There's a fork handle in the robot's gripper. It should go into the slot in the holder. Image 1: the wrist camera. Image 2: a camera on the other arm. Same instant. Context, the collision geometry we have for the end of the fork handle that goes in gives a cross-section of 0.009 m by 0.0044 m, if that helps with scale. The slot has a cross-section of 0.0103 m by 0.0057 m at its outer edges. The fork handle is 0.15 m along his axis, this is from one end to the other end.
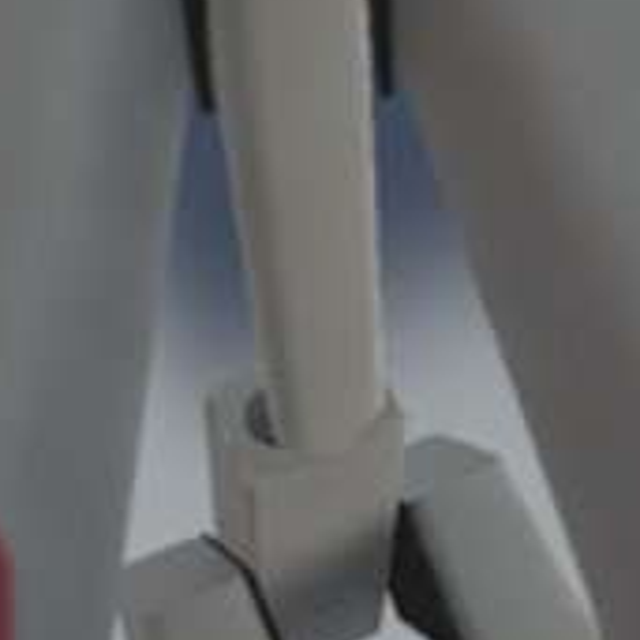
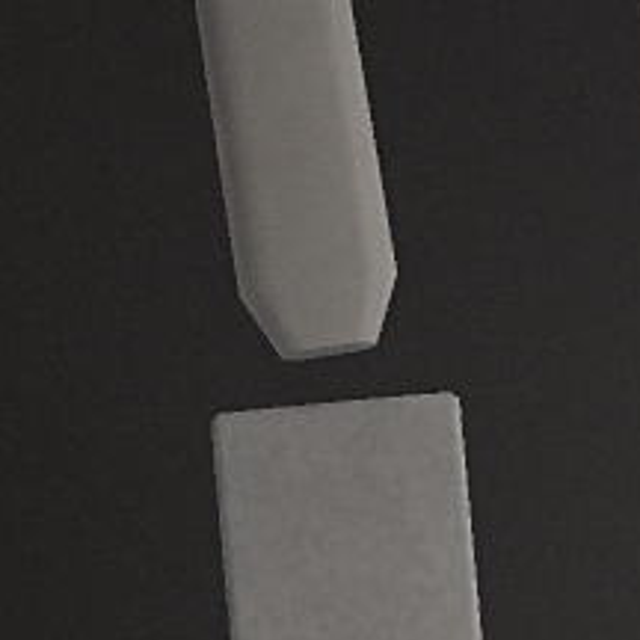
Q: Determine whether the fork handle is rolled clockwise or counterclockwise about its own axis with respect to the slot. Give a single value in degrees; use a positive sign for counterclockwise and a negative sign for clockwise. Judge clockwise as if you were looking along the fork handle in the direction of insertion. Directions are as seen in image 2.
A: 3

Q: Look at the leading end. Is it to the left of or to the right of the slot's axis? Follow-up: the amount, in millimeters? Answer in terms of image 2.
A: 0 mm

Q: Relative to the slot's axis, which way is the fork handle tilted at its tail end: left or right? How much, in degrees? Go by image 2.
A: left, 4°

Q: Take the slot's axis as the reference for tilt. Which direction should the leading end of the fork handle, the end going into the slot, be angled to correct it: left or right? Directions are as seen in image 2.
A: left

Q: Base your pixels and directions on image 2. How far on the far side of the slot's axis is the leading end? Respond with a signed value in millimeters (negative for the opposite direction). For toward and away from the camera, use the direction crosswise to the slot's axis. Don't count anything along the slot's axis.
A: -4

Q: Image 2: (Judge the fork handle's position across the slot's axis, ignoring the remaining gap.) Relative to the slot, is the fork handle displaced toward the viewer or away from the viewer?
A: Toward the viewer
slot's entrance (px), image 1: (305, 404)
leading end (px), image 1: (330, 433)
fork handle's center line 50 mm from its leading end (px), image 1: (292, 67)
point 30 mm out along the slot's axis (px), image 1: (308, 206)
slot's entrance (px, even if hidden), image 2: (335, 414)
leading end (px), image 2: (328, 351)
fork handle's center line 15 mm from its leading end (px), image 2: (290, 109)
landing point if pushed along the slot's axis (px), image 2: (333, 402)
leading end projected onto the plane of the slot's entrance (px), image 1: (329, 449)

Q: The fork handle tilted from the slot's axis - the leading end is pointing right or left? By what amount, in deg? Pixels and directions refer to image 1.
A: right, 3°

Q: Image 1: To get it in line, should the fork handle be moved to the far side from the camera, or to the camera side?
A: To the far side from the camera, 4 mm.

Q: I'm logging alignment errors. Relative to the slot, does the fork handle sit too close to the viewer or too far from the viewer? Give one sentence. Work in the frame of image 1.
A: It sits too close to the viewer.
